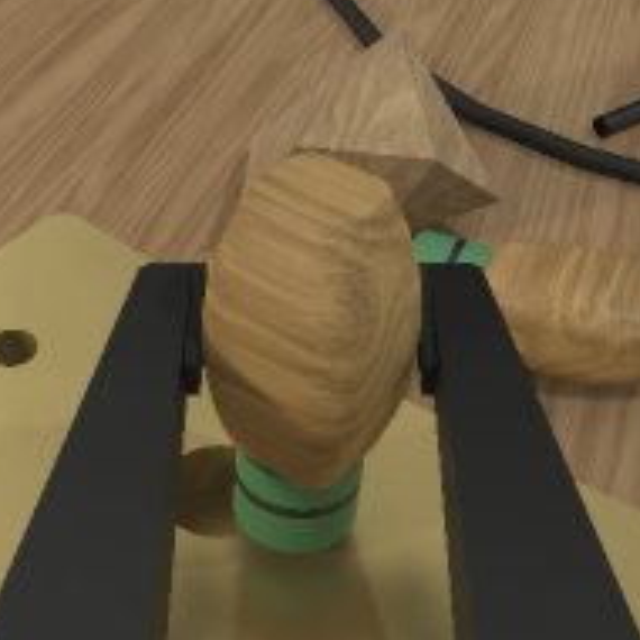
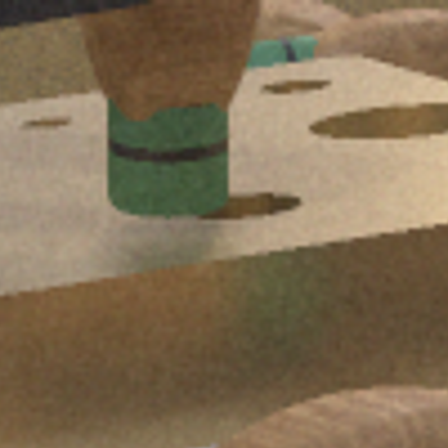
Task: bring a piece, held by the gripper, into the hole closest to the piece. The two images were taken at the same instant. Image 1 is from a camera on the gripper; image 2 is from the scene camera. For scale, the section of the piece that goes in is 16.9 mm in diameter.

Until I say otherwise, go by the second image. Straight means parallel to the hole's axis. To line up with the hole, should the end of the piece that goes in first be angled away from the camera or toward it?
toward

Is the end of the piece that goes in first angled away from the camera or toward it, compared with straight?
away

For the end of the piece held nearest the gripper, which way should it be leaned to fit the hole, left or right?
left

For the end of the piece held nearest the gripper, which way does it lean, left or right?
right

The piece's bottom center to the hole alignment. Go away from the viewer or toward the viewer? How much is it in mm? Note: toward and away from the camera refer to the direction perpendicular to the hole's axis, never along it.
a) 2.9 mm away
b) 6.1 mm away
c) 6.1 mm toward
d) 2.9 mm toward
b
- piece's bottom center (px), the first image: (295, 510)
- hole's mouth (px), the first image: (219, 490)
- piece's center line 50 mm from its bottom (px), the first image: (320, 223)
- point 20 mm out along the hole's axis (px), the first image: (214, 403)
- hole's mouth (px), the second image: (242, 206)
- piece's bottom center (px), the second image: (168, 201)
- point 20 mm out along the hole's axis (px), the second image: (233, 61)
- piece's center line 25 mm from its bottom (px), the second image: (168, 19)
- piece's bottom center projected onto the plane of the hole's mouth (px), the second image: (169, 221)
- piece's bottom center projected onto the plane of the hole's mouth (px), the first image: (295, 521)
